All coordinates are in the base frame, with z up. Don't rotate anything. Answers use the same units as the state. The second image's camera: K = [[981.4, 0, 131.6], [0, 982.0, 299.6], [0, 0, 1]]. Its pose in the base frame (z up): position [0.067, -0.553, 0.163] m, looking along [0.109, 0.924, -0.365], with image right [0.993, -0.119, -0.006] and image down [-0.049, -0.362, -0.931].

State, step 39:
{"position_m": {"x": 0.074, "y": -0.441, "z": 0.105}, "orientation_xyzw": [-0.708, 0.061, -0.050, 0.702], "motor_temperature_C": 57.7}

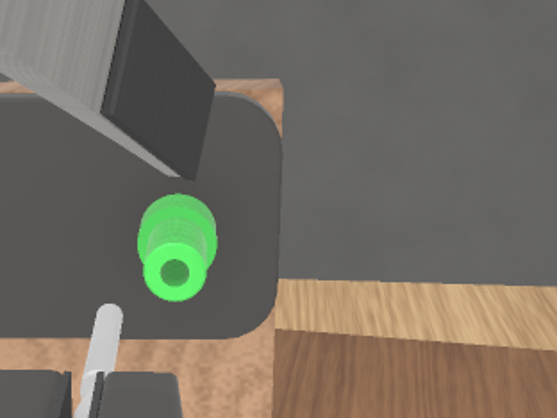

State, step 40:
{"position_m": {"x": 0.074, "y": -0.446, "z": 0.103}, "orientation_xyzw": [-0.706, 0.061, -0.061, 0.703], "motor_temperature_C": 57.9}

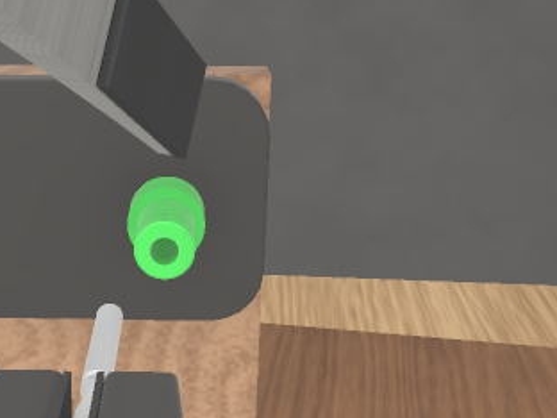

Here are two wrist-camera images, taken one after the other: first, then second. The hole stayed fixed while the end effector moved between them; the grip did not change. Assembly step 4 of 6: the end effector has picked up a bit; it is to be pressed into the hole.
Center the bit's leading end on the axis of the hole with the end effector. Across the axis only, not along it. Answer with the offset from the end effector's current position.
{"x": 0.008, "y": -0.001, "z": 0.006}
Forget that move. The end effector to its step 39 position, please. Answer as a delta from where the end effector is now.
{"x": 0.000, "y": 0.005, "z": 0.002}
